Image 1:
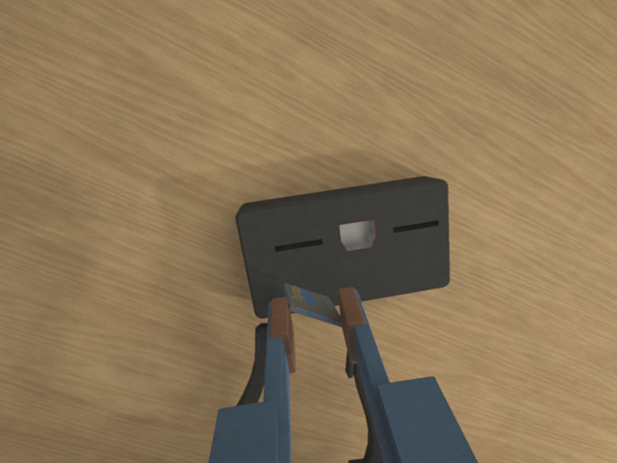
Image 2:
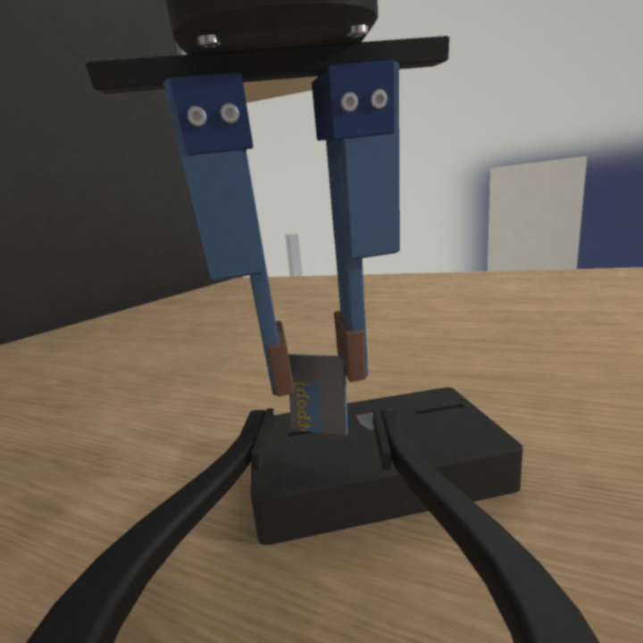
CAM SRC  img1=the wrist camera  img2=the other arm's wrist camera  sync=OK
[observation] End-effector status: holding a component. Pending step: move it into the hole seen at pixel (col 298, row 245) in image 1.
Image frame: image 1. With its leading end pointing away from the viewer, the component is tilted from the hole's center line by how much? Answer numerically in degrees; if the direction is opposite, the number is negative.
+6
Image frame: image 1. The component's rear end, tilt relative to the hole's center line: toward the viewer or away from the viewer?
toward
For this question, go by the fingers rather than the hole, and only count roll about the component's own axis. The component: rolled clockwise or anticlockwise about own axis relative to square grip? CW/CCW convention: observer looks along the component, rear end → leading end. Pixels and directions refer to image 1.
clockwise
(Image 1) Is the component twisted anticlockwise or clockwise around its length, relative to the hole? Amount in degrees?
30° clockwise
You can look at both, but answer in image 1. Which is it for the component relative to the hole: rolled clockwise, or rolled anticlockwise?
clockwise
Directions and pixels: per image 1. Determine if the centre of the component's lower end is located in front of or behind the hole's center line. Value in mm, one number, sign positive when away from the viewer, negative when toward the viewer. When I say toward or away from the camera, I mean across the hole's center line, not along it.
+21
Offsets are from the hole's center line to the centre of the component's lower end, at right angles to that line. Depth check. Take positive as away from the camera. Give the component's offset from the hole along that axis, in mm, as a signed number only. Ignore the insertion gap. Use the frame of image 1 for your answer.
+21
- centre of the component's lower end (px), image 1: (306, 291)
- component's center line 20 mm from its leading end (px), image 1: (312, 306)
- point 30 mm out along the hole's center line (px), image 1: (303, 266)
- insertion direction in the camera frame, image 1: [-0.10, -0.25, 0.96]
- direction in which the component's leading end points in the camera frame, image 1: [-0.15, -0.13, 0.98]
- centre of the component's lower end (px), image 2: (318, 431)
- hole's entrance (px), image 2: (314, 430)
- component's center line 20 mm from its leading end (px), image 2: (316, 384)
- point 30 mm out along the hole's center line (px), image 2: (308, 371)
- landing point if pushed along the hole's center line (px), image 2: (321, 456)
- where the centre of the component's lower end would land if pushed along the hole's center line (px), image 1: (304, 282)
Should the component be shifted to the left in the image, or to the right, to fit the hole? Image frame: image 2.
It should be shifted to the left.
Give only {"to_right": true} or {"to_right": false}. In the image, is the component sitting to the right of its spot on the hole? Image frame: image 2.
{"to_right": true}
